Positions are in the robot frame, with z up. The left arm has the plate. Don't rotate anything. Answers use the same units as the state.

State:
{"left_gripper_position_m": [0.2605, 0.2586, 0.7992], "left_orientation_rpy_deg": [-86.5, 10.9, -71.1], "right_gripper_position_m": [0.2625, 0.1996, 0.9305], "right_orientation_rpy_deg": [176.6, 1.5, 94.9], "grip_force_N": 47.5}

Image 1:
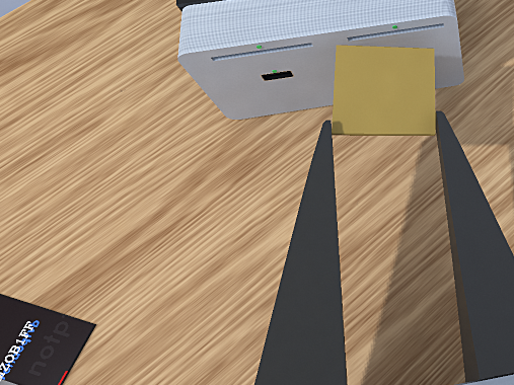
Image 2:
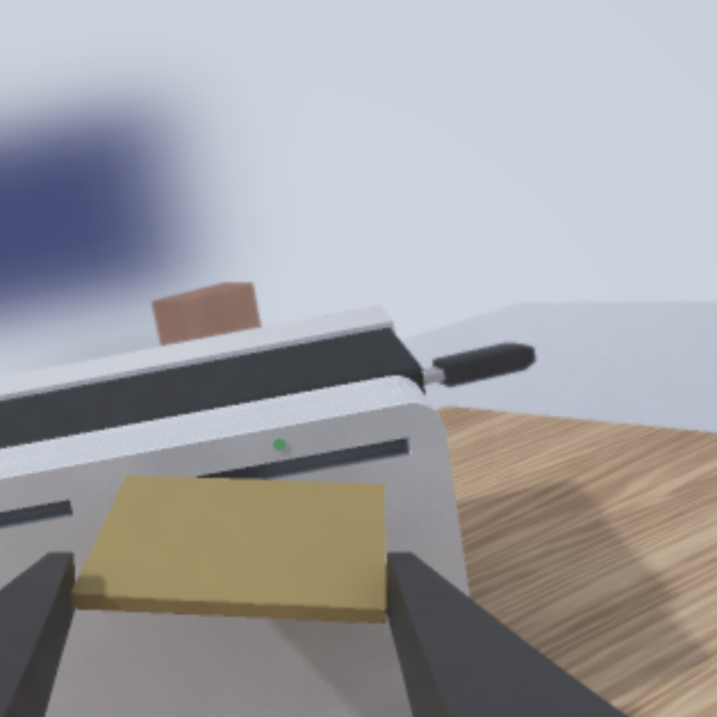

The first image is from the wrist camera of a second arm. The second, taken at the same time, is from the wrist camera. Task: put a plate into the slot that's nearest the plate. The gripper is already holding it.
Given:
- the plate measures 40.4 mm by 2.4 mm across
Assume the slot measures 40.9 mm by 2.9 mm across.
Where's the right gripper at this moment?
[0.2625, 0.1996, 0.9305]
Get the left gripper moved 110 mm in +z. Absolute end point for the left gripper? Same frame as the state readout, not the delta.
[0.2605, 0.2586, 0.9092]
